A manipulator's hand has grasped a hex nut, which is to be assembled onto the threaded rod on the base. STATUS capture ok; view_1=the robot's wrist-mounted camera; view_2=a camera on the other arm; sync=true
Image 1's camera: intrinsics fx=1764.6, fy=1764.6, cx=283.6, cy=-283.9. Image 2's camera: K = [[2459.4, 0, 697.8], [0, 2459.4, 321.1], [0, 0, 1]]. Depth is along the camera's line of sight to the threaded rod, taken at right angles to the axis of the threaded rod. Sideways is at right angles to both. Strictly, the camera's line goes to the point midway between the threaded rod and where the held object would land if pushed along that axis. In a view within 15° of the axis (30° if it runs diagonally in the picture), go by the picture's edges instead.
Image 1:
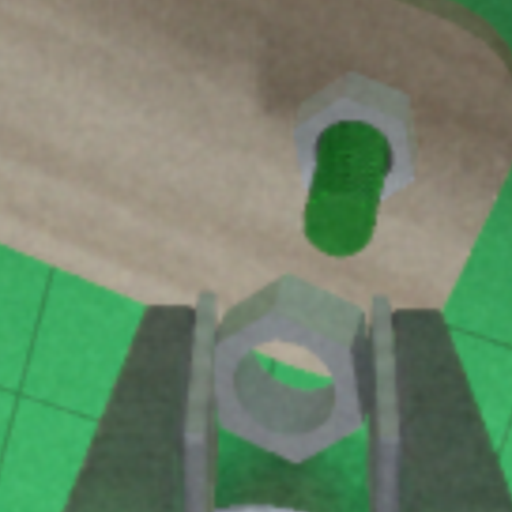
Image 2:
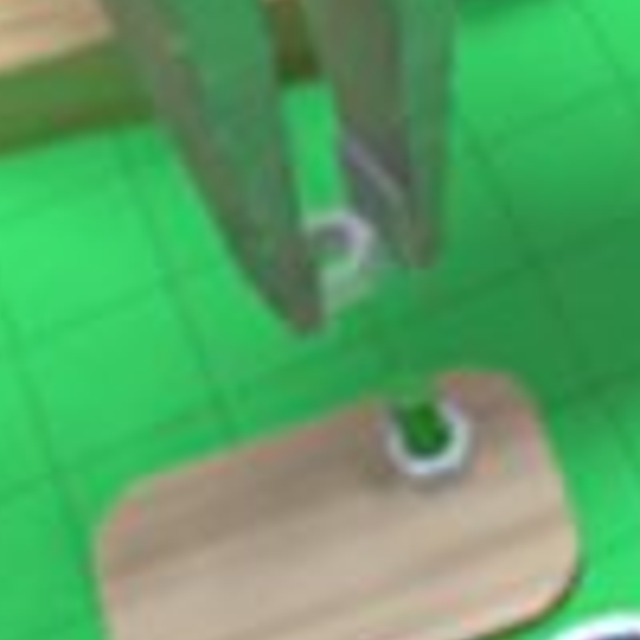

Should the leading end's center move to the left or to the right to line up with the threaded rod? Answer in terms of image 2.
right

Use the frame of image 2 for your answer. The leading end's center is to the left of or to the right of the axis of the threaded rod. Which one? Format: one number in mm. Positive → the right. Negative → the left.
-1.0

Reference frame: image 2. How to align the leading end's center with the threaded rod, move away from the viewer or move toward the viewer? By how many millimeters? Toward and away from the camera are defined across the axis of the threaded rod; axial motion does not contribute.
3.8 mm toward

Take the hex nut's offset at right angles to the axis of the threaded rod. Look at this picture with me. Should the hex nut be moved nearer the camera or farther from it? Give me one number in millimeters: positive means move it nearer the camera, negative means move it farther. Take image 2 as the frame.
+3.8 mm

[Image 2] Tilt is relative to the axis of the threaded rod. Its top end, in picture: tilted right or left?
left
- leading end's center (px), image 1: x=301, y=344
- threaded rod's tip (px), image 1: x=337, y=226
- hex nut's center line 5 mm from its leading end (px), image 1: x=284, y=387
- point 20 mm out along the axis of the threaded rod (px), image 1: x=302, y=388
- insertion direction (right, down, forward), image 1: [0.15, -0.28, 0.95]
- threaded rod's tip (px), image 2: x=406, y=390
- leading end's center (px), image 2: x=343, y=272
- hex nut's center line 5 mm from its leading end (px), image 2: x=327, y=247
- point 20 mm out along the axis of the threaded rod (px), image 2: x=362, y=294
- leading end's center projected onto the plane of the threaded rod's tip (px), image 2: x=388, y=371
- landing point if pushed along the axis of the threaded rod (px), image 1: x=337, y=183

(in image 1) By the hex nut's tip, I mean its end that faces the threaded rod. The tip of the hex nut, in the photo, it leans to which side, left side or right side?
right

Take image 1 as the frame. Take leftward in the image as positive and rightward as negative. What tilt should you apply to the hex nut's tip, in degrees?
5°
